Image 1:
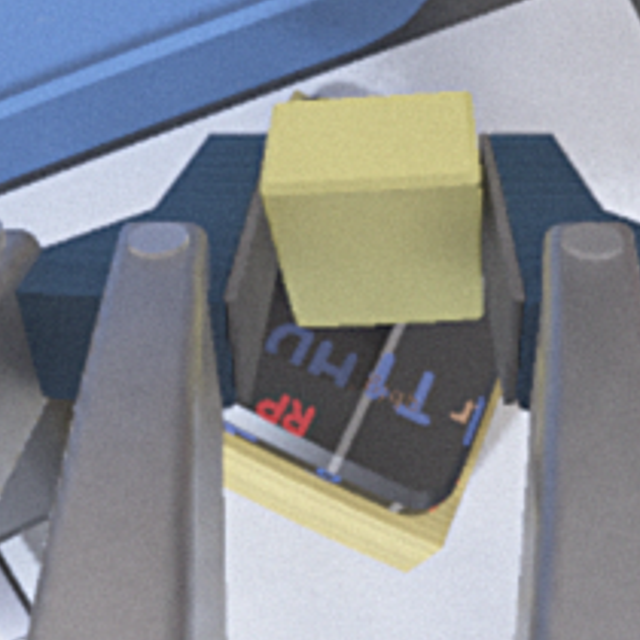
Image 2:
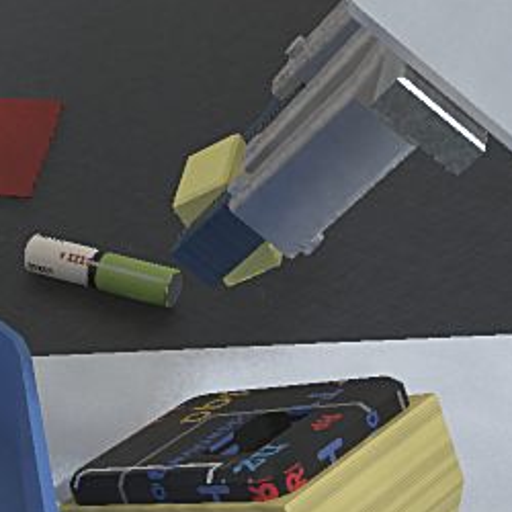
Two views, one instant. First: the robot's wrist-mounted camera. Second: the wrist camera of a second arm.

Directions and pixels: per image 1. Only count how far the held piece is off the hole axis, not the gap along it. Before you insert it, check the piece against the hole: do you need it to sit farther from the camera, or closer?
Farther
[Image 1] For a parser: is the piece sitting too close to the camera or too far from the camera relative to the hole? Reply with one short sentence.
It is too close to the camera.
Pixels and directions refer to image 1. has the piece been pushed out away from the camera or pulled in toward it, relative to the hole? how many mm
pulled in toward the camera, 10.4 mm
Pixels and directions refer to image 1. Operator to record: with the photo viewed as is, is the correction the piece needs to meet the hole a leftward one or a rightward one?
Leftward
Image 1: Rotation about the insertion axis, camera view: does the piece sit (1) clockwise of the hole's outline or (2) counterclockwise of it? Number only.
2
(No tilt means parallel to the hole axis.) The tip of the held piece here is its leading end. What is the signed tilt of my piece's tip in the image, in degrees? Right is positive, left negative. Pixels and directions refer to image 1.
20°
